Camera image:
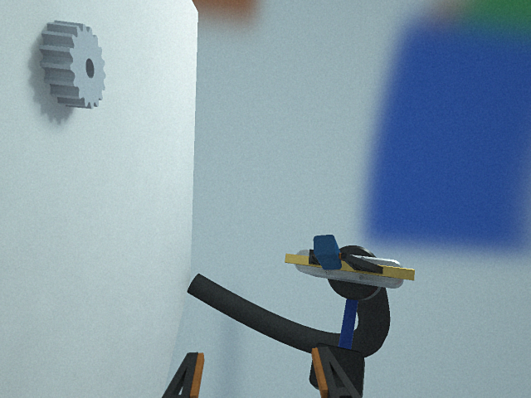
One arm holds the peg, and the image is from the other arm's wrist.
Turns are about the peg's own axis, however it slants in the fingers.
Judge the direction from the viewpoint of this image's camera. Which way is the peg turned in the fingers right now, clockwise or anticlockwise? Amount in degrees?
Anticlockwise, 11°
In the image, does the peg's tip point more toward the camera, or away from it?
Toward
